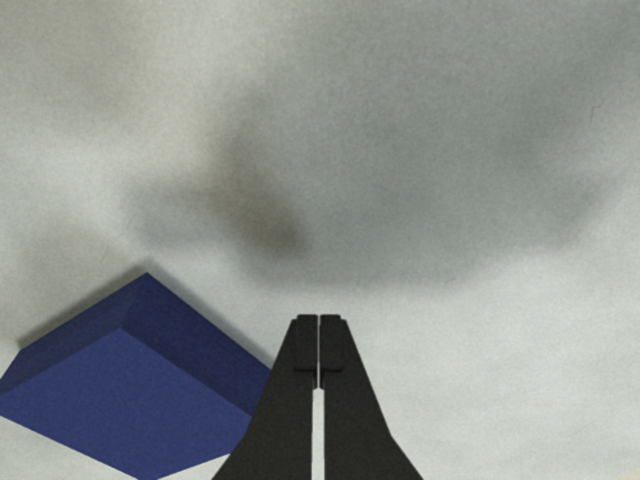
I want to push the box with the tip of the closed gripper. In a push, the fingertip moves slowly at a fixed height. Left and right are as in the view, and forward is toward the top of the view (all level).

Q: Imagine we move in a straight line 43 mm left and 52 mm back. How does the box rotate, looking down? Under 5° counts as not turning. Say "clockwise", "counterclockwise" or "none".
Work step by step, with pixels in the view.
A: The push goes from [318, 324] to [194, 424].
In the view, it goes mostly left.
The center of mass is at [146, 392]. Projected to the push's height, it's at [142, 405].
The push's line passes below the center of mass.
Pushing left, below the center of mass, turns it clockwise.
Answer: clockwise
